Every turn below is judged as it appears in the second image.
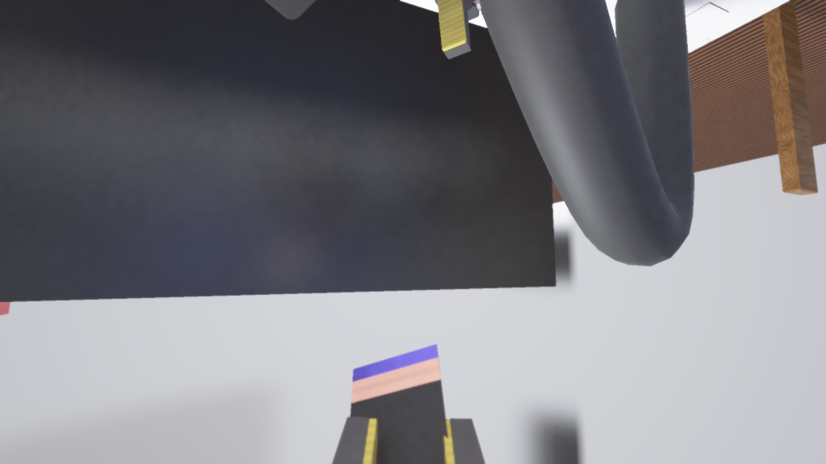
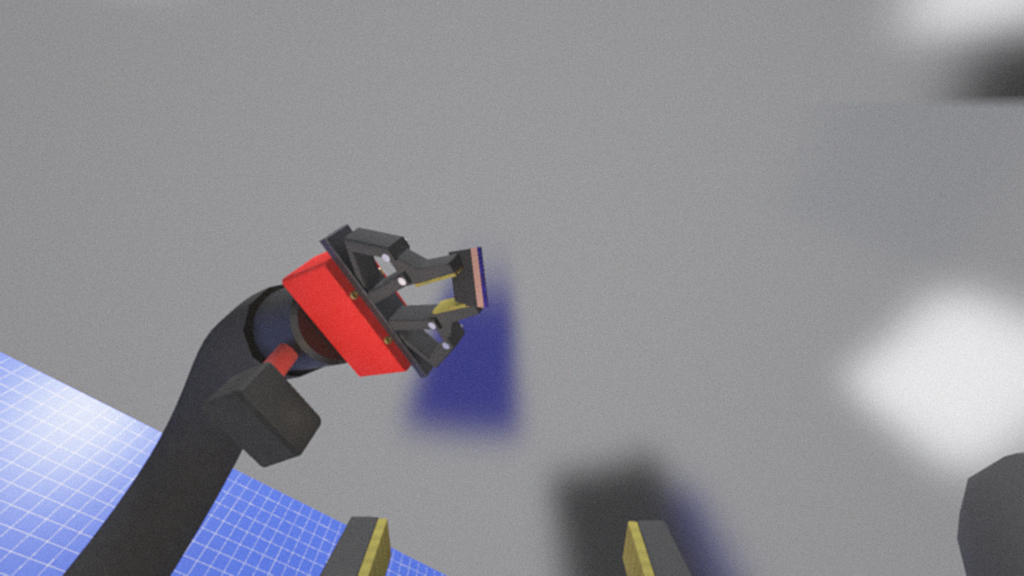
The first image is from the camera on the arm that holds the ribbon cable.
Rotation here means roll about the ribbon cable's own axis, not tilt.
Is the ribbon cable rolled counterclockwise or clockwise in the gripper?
Clockwise
